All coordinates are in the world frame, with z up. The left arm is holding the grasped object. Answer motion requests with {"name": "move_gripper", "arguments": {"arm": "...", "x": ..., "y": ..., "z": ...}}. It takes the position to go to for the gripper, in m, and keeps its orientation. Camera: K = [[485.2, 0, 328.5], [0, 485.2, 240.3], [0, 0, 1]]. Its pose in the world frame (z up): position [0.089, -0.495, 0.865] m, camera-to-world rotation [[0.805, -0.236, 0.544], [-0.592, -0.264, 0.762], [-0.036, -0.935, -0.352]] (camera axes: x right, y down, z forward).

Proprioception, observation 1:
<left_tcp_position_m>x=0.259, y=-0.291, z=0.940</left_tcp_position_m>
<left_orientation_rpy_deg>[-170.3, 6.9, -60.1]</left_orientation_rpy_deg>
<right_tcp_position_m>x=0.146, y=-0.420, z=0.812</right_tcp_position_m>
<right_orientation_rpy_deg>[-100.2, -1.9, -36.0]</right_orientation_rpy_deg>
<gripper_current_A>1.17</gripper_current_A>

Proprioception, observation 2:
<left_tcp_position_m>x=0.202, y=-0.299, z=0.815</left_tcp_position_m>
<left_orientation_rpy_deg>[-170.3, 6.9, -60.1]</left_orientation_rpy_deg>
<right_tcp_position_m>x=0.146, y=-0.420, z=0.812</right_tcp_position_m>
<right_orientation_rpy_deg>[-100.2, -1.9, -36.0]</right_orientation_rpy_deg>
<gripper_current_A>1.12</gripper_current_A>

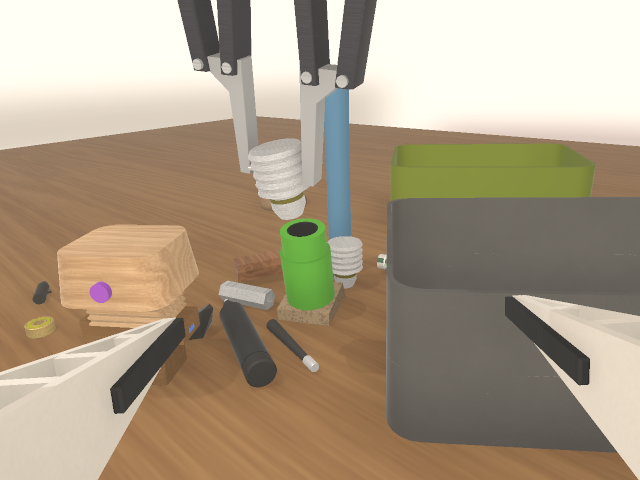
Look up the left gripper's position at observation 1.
x=0.259, y=-0.291, z=0.940

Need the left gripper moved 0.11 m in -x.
{"name": "move_gripper", "arguments": {"arm": "left", "x": 0.092, "y": -0.299, "z": 0.815}}
